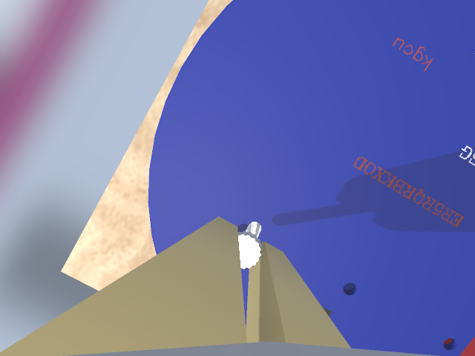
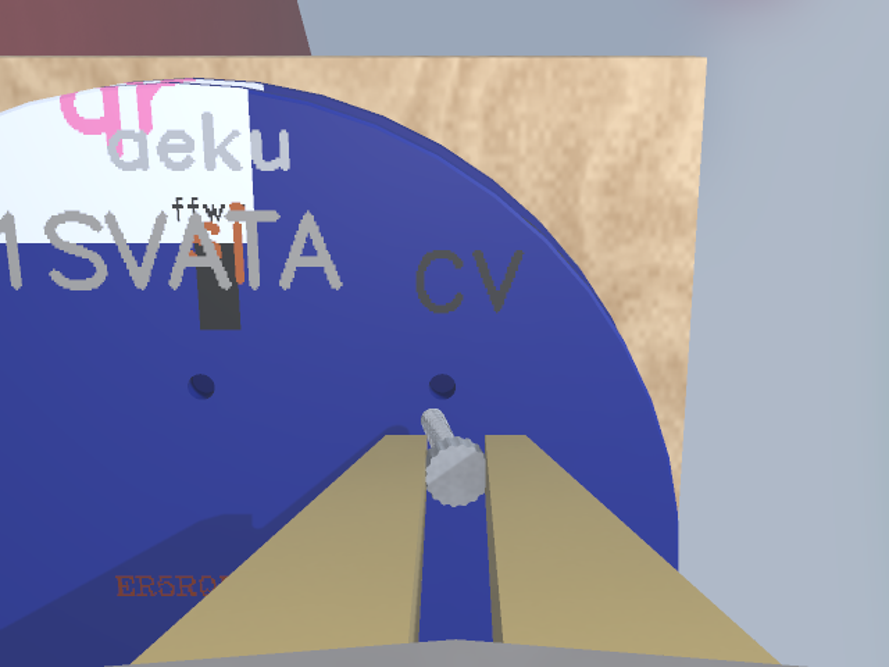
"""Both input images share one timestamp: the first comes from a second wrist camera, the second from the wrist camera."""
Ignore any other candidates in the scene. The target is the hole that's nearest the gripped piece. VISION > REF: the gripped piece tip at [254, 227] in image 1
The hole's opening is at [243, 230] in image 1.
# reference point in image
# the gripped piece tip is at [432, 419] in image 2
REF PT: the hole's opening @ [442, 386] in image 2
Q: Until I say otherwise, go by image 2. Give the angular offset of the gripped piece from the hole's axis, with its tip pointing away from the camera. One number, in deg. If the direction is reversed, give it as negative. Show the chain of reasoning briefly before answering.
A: Tip at [432, 419]
10 mm back along its center line: [445, 448]
If it were straight, that would be at [430, 449]
The difference has a component of 1.0 px nearer to the camera
At about 8.2 px/mm, that's 1.0 / 8.2 = 0.1 mm
Its back end leans asin(0.1 / 10) = 1° that way, so its tip points further from the camera
Answer: +1

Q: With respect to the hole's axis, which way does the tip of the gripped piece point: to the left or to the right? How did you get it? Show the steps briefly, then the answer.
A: Tip at [432, 419]
10 mm back along its center line: [445, 448]
If it were straight, that would be at [430, 449]
The difference has a component of 15.0 px to the right
At about 8.79 px/mm, that's 15.0 / 8.79 = 1.7 mm
Its back end leans asin(1.7 / 10) = 10° that way, so its tip points to the left
Answer: left

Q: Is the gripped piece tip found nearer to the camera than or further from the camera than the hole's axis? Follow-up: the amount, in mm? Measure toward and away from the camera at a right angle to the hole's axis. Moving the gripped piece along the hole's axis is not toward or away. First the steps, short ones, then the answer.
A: Image 2: tip at [432, 419], hole at [442, 386]
Image 1: tip at [254, 227], hole at [243, 230]
Let g be the gap along the axis, d the offset away from image 2's camera, and s the offset to the right in image 2
s ≈ -1.0 mm
In image 2 it looks 4.0 mm out along the axis: 0.32 g + 0.95 d + 0.01 s = 4.0
In image 1 it looks -0.7 mm out along the axis: 0.36 g - 0.78 d - 0.51 s = -0.7
Solving: g = 3.3 mm, d = 3.1 mm
Answer: 3.1 mm further

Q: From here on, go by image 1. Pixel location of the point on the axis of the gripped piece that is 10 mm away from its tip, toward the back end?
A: [248, 240]

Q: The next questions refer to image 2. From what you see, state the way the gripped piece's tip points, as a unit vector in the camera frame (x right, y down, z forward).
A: [-0.17, -0.27, 0.95]

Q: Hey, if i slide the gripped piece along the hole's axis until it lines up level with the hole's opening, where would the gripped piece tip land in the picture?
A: [433, 409]

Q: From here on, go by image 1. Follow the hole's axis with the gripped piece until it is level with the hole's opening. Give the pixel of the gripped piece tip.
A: [254, 222]
